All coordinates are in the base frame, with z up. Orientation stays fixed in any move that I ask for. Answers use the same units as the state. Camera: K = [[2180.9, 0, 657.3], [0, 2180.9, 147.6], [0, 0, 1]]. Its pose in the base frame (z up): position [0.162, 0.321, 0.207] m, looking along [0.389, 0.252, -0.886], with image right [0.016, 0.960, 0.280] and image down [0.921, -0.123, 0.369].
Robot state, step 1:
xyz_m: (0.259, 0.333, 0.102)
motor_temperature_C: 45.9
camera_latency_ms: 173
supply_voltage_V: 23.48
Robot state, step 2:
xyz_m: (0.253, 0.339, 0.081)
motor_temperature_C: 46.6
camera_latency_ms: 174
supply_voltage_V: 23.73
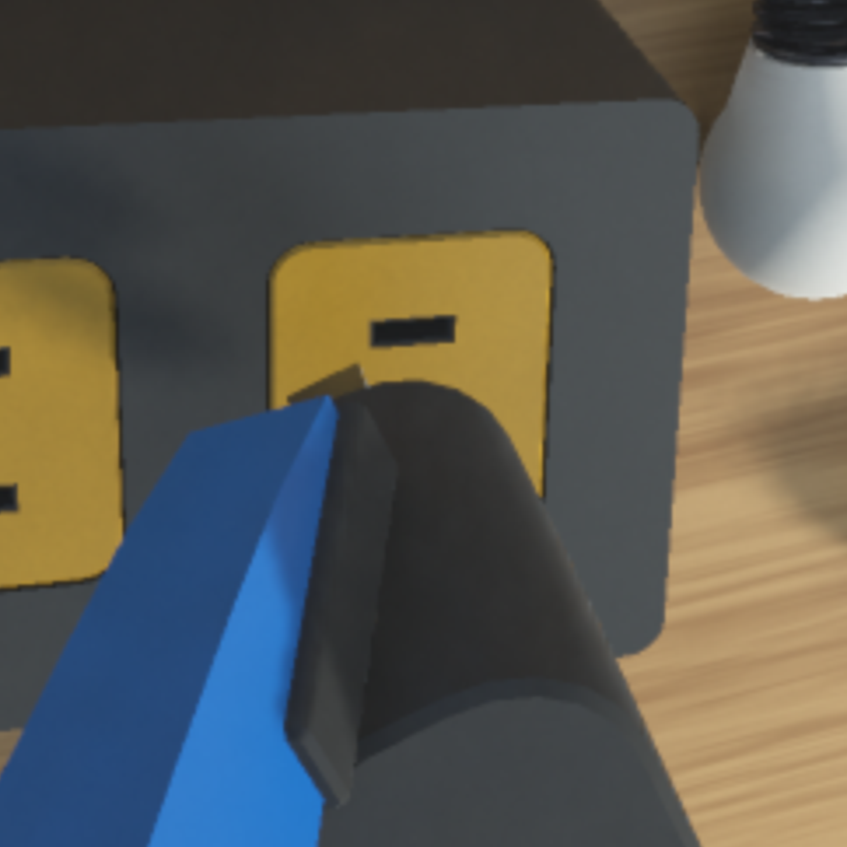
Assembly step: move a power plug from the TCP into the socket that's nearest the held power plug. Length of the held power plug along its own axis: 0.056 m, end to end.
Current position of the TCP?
(0.253, 0.339, 0.081)
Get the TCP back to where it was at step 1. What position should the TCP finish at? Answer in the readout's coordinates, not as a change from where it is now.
(0.259, 0.333, 0.102)
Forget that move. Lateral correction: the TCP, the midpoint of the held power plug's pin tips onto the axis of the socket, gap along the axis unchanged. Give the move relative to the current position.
(0.001, 0.006, 0.000)
